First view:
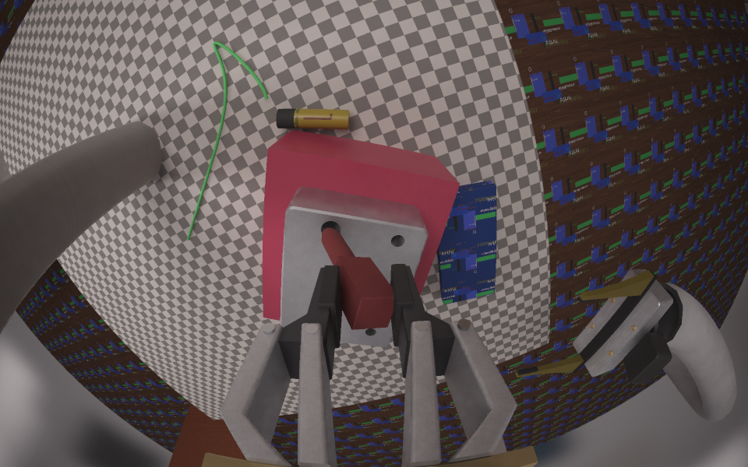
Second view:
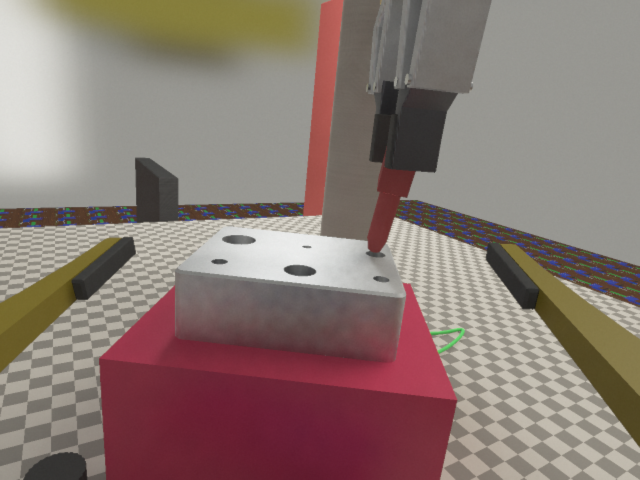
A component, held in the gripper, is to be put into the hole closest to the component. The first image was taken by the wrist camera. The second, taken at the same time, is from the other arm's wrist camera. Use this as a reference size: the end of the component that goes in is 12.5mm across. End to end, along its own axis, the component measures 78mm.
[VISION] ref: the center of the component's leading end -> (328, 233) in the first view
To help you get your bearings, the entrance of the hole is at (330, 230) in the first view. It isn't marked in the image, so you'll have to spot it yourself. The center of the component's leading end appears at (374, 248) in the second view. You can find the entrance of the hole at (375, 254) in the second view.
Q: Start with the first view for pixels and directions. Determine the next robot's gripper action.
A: Tilt the component's back end 19.0° to the left and 6.0° away from the viewer, pivoting on its tip. Shift the component 1.0 mm to the right and 1.2 mm toward the viewer. Then push it straight in.
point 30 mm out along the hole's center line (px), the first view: (326, 255)
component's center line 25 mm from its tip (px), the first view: (339, 253)
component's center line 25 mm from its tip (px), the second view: (384, 215)
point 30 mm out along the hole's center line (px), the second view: (381, 207)
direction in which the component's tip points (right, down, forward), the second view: [-0.16, 0.80, 0.58]
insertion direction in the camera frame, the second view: [-0.09, 0.96, 0.28]
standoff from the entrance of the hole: 3.3 mm
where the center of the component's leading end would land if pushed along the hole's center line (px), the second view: (373, 253)
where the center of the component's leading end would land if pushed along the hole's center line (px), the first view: (329, 231)
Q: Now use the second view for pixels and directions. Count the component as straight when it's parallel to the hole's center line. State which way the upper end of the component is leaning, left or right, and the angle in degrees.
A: Right, 7.2 degrees
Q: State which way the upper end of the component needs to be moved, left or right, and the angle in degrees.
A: Left, 7.2 degrees
